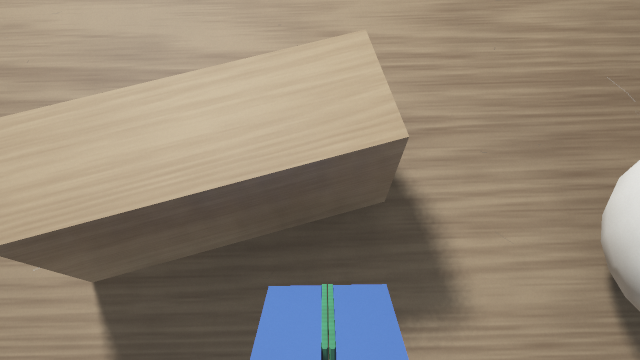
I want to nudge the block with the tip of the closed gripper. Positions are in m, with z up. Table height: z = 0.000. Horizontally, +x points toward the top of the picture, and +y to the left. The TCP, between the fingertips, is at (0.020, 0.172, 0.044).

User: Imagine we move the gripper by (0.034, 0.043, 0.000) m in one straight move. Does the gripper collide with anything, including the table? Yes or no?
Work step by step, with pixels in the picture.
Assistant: Path of the gripper's tip: (327, 315) to (182, 196)
Height above the table: 0.044 m to 0.044 m
After 0.036 m, a finger hits the block at (172, 206).
Answer: Yes

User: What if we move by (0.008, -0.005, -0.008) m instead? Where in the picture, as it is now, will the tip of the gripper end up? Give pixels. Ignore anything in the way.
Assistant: (344, 288)

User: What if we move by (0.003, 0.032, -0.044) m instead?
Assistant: (241, 315)

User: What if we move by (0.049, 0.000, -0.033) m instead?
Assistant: (327, 187)
